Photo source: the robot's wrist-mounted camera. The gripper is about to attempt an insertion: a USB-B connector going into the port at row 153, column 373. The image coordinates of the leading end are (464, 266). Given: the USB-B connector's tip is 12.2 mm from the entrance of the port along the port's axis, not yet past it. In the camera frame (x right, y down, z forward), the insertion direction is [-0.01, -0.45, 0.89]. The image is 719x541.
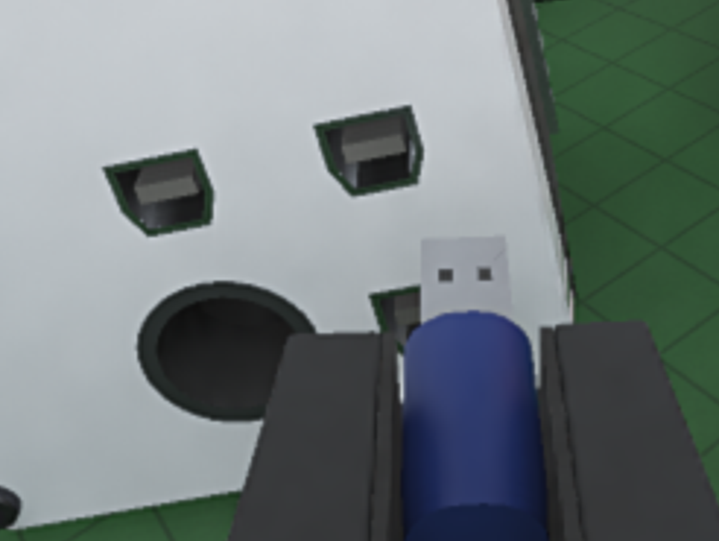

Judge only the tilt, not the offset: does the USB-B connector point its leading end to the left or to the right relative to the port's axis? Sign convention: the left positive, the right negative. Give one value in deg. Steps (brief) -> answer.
Leading end at (464, 266)
30 mm back along its center line: (475, 531)
If it were straight, that would be at (475, 531)
The difference has a component of 0.0 px to the right
At about 13.71 px/mm, that's 0.0 / 13.71 = 0.0 mm
Its rear end leans asin(0.0 / 30) = 0° that way
Final answer: 0
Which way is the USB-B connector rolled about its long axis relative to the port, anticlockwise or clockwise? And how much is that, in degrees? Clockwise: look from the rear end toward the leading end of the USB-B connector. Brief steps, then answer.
Across its leading end, its midline runs from (423, 268) to (506, 264)
Matched to the port, that would run from (424, 273) to (505, 258)
So it's rolled about 10° clockwise
Final answer: clockwise, 10°
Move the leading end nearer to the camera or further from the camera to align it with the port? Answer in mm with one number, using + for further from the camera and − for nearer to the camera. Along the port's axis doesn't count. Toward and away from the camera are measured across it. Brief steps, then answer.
Leading end at (464, 266), port at (373, 153)
Gap along the axis ≈ 12.2 mm
Pushed straight in, it lands at (461, 191)
Its miss has a component of 37.3 px further from the camera
Scale that way ≈ 7.94 px/mm
Offset = 37.3 / 7.94 = 4.7 mm
Final answer: -4.7
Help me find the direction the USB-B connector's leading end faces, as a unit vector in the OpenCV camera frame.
[-0.01, -0.45, 0.89]
